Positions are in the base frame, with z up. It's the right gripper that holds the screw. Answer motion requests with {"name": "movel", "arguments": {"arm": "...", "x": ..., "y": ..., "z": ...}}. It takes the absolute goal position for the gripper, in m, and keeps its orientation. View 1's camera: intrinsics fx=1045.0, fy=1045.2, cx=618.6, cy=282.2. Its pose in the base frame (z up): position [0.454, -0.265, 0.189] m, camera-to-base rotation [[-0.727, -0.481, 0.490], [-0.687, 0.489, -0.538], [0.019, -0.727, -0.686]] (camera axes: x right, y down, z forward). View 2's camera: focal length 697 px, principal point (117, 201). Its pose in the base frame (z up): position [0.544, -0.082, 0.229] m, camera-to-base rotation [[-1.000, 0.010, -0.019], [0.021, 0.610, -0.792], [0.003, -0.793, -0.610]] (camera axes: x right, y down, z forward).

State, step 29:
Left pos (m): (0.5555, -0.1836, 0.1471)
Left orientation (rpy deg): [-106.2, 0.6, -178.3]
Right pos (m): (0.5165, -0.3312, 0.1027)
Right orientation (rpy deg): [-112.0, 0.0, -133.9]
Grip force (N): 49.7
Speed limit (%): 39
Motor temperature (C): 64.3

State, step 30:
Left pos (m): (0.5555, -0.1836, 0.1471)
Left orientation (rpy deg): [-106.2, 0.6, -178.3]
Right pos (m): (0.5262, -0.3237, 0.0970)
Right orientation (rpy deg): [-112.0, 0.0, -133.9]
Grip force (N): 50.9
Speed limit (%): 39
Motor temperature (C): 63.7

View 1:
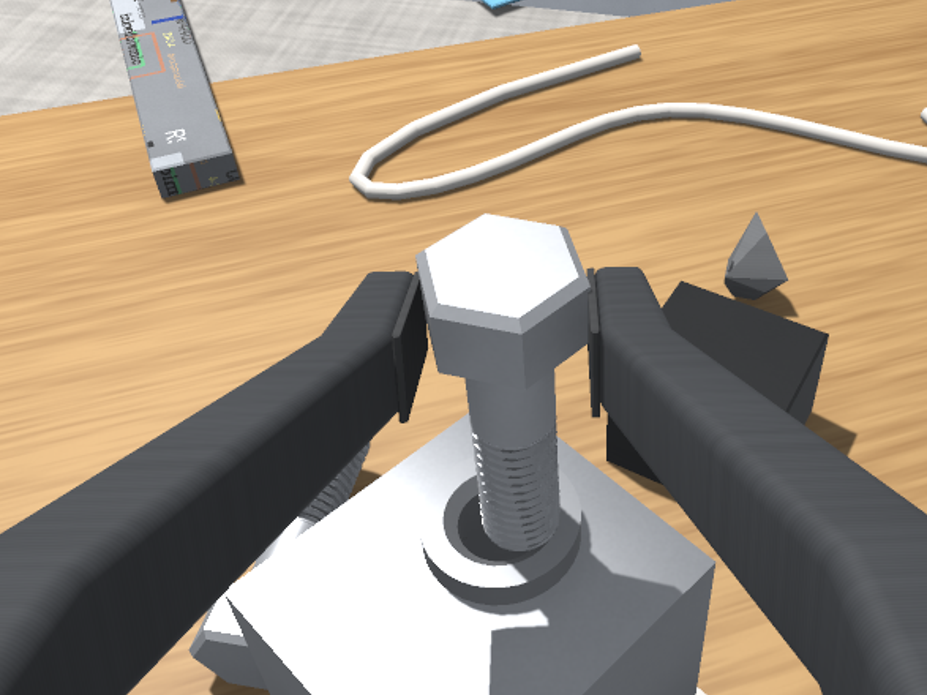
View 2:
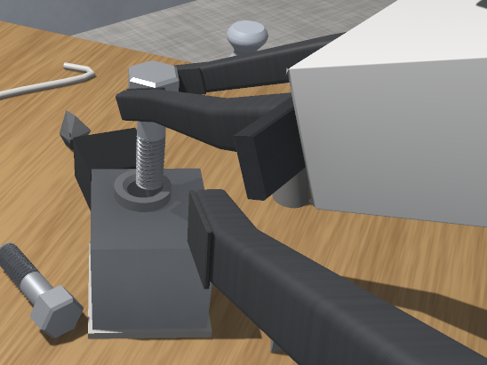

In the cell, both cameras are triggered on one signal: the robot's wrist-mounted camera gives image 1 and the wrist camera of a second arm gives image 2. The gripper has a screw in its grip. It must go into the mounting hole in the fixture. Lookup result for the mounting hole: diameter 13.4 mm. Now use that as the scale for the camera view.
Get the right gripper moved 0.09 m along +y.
{"name": "movel", "arguments": {"arm": "right", "x": 0.5262, "y": -0.2337, "z": 0.0970}}
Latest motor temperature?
63.7 C
